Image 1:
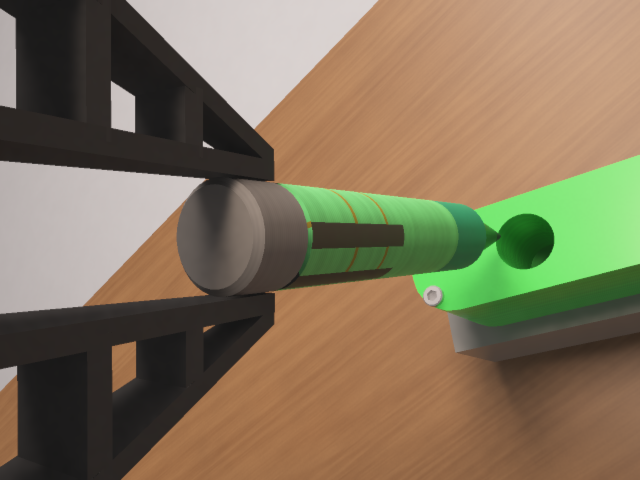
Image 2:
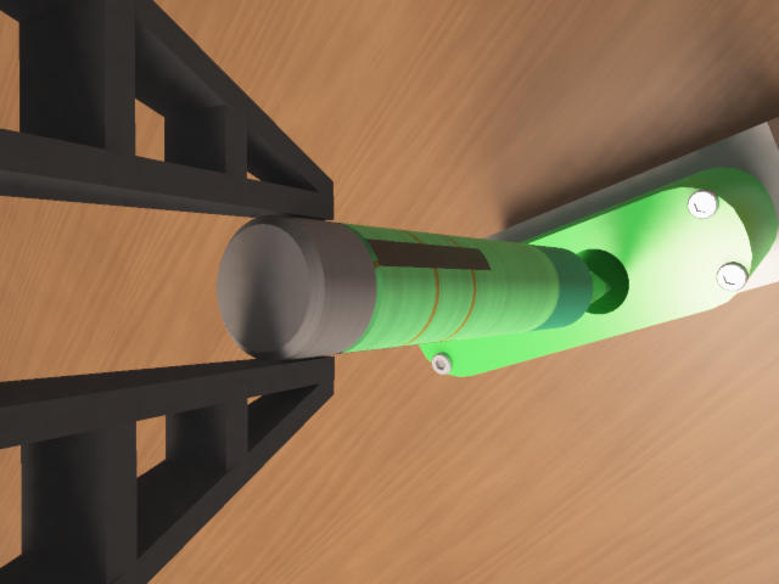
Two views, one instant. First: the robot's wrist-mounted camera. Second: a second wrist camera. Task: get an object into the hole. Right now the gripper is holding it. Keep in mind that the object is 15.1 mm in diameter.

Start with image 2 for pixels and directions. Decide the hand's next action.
Swing the object's back end 14° down in the image, pivoting on its leading end. Shift the object 5.0 mm left and 1.2 mm down in the image. Then push it straight in.
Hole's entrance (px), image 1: (524, 241)
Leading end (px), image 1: (498, 236)
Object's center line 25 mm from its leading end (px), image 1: (462, 236)
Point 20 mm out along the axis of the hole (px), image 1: (501, 222)
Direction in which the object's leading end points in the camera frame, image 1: [0.57, -0.01, 0.82]
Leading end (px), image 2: (607, 287)
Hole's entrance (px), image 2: (595, 281)
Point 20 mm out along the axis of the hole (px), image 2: (563, 304)
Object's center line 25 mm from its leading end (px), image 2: (564, 287)
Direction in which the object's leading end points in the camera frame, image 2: [0.57, -0.01, 0.82]
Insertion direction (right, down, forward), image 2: [0.55, -0.25, 0.79]
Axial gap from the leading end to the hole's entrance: 6.9 mm
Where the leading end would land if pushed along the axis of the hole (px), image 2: (617, 280)
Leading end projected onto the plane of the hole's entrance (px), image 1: (505, 242)

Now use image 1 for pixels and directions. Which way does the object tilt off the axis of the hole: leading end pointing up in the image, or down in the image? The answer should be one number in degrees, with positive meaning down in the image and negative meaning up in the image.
-14

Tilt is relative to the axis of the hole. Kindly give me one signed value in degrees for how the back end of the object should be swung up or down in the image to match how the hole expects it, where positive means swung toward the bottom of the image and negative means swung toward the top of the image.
-14°

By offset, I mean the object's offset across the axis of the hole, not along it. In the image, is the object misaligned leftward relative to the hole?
Yes

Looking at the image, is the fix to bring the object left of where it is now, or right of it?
The fix is to bring it right.
